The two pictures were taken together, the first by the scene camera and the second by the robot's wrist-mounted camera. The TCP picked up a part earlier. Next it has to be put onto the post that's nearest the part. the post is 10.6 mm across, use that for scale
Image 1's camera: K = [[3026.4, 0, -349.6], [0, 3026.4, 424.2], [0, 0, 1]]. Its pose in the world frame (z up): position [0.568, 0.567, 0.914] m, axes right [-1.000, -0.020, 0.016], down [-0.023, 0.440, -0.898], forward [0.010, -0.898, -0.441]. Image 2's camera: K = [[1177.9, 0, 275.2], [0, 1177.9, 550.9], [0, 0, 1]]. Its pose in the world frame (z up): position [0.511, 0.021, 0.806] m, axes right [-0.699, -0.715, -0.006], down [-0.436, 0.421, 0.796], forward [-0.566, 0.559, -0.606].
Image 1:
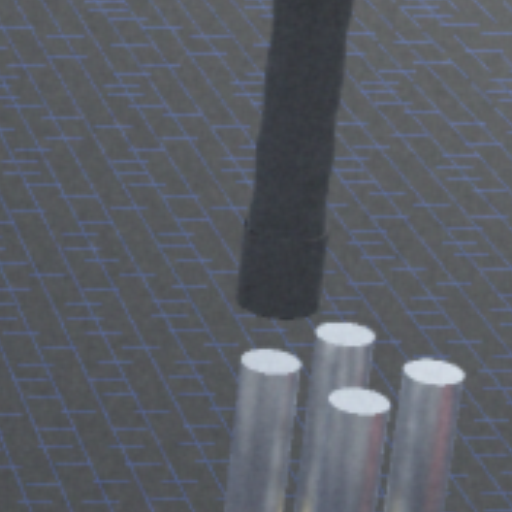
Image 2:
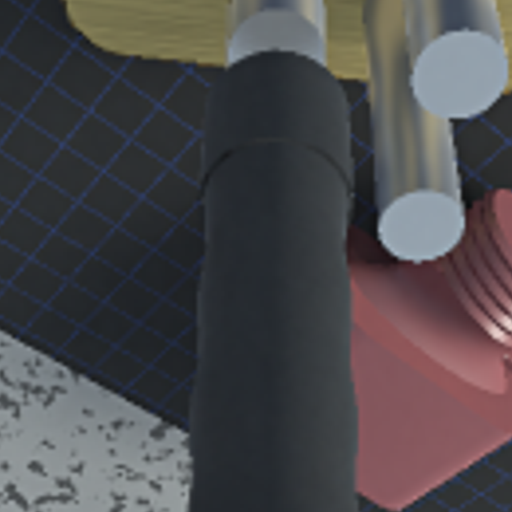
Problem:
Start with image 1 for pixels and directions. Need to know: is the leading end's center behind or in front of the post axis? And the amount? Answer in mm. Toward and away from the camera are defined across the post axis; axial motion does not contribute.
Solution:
0.0 mm
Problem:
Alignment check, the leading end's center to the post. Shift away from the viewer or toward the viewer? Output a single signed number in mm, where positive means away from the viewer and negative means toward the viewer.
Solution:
0.0
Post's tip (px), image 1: (270, 361)
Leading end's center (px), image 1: (277, 303)
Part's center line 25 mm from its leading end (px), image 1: (293, 172)
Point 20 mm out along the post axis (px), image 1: (282, 259)
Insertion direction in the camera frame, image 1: [-0.02, 0.90, 0.44]
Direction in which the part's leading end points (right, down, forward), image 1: [-0.02, 0.90, 0.44]
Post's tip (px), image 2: (277, 56)
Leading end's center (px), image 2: (276, 116)
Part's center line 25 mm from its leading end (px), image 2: (275, 274)
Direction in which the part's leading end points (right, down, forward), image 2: [0.01, -0.80, 0.61]
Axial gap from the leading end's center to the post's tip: 11.5 mm
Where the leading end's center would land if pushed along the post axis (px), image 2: (277, 56)
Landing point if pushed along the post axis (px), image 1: (270, 361)
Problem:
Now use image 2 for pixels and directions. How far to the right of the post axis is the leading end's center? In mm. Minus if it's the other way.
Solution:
0.0
